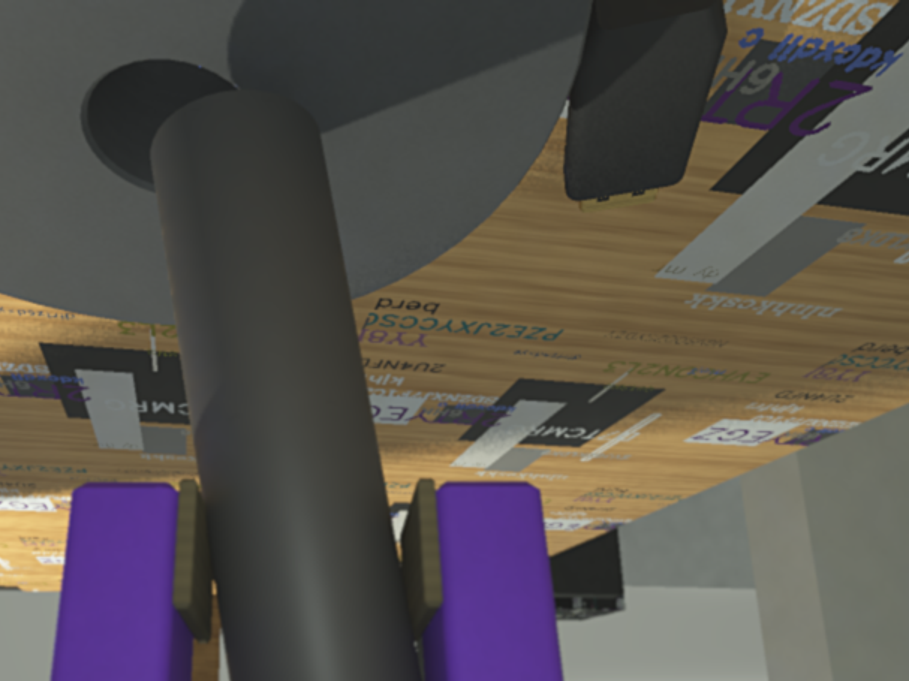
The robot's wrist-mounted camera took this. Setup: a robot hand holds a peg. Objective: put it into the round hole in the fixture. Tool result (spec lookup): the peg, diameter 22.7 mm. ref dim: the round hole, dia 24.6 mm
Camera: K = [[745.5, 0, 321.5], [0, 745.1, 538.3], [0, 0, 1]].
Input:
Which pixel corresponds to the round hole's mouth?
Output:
[176, 136]

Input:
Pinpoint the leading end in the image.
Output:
[237, 153]

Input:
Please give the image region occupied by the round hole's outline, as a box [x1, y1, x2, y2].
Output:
[87, 64, 261, 194]

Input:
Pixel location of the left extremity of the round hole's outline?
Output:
[87, 125]

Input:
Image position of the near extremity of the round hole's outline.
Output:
[174, 65]

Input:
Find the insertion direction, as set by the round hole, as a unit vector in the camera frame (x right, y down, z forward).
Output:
[-0.01, -0.97, 0.23]

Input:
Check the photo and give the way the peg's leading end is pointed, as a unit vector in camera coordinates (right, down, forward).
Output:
[-0.17, -0.98, 0.14]

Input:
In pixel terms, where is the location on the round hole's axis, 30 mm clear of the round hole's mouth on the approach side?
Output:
[168, 326]

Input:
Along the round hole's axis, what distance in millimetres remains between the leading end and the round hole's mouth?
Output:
8.1 mm

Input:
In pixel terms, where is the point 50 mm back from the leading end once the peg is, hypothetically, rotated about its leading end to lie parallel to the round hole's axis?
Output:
[230, 516]

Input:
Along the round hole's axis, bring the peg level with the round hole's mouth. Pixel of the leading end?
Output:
[238, 102]

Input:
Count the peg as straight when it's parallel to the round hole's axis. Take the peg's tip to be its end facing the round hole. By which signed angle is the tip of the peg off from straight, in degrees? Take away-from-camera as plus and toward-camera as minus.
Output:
-3.3°

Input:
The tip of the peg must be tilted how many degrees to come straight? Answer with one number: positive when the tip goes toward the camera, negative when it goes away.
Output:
-3.3°

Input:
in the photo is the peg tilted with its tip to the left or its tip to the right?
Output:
left

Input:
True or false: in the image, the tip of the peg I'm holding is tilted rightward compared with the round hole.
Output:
False

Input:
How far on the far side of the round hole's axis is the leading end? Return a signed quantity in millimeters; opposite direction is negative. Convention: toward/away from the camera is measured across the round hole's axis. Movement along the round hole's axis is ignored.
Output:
-7.6

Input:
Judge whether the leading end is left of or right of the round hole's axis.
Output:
right

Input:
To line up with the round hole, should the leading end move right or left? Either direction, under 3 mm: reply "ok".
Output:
left

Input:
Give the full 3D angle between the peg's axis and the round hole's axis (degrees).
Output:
10.4 deg
